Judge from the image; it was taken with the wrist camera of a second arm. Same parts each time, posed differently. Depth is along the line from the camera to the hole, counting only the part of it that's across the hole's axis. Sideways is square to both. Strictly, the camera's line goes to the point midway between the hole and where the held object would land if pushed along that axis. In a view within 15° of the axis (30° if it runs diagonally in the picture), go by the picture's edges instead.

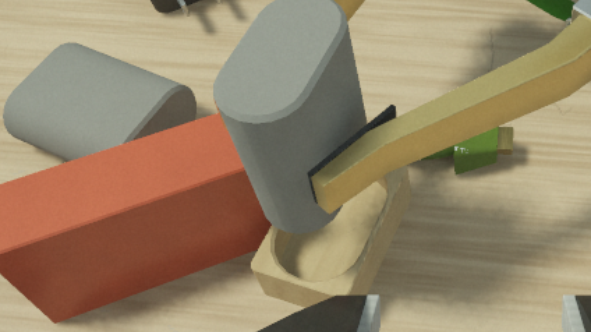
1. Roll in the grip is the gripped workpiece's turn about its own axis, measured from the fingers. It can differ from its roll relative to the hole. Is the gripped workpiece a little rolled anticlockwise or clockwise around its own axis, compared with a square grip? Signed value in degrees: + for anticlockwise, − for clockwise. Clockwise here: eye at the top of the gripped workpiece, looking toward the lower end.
22
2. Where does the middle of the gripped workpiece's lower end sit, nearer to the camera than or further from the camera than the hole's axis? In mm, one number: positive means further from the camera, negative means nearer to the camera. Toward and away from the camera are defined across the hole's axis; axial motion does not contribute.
-2.4
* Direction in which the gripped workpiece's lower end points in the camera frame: [0.01, 0.54, 0.84]

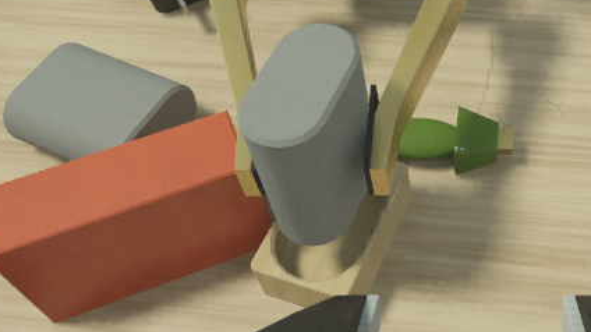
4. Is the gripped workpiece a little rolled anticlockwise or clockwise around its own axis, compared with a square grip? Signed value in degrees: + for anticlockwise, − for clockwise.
-19
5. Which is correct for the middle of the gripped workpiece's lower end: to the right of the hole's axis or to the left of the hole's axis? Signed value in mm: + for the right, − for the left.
1.4
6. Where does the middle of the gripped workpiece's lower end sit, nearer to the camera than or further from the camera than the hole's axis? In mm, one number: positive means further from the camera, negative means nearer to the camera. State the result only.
1.8
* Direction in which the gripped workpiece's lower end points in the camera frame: [0.00, 0.53, 0.85]

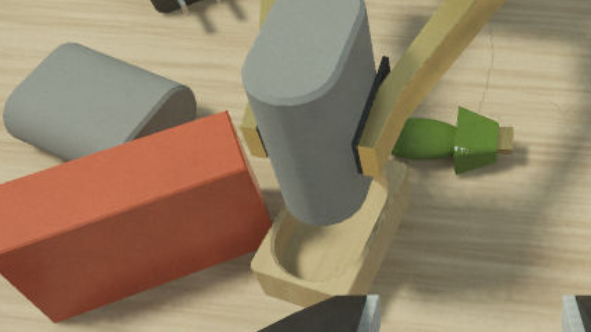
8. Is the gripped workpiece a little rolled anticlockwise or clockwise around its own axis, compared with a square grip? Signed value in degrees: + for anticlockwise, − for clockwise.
0
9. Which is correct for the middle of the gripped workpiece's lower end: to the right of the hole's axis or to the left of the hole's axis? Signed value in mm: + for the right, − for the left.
5.2
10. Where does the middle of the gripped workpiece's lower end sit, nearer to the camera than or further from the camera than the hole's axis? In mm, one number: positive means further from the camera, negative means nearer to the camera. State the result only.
-3.8
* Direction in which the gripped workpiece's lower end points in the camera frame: [0.01, 0.57, 0.82]

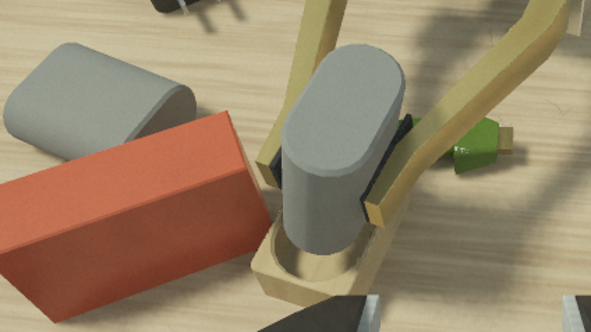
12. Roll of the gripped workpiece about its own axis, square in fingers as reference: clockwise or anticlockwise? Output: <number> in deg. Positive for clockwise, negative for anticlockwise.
-2
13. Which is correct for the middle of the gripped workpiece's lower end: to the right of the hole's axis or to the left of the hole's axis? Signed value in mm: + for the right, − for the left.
2.8
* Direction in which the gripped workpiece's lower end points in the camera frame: [-0.19, 0.45, 0.87]

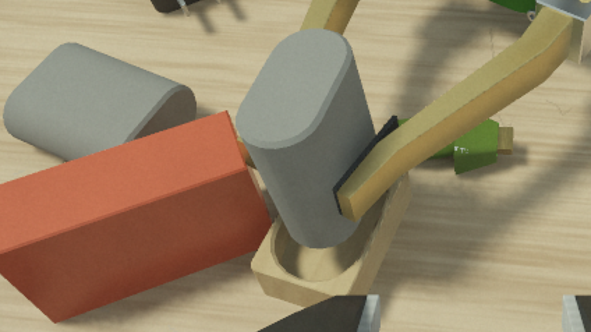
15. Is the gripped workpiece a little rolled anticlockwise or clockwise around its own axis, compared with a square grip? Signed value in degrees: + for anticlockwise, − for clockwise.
14
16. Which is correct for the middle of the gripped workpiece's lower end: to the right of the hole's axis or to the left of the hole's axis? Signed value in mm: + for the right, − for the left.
3.2
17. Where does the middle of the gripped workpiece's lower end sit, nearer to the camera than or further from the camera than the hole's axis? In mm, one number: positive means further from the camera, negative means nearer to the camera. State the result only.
2.4
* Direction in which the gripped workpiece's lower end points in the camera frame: [0.08, 0.56, 0.83]

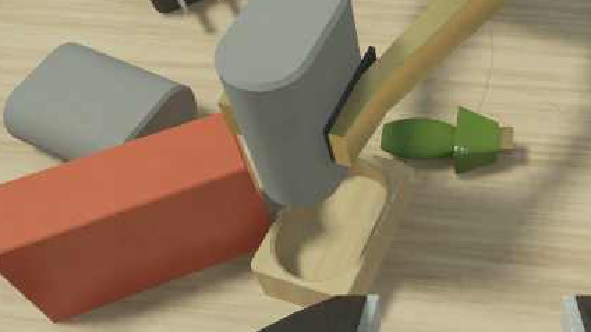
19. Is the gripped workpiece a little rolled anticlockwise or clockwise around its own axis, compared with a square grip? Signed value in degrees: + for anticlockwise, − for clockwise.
0
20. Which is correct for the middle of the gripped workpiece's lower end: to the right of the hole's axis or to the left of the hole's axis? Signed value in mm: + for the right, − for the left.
1.6
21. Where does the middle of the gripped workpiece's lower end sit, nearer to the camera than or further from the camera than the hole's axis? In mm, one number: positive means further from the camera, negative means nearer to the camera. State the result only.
2.1
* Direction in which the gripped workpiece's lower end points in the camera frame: [0.00, 0.53, 0.85]

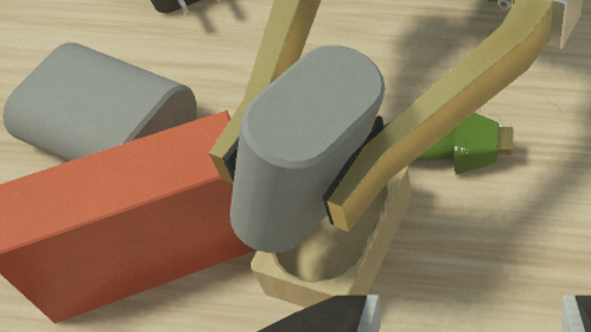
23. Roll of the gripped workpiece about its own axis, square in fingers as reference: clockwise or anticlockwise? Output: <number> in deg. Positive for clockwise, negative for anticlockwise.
8
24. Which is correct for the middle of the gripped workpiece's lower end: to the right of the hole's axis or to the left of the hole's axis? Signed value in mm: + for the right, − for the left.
-9.4
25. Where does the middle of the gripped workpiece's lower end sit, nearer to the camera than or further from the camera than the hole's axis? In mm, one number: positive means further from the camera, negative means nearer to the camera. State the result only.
-0.2
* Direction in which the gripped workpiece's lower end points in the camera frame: [-0.30, 0.46, 0.83]
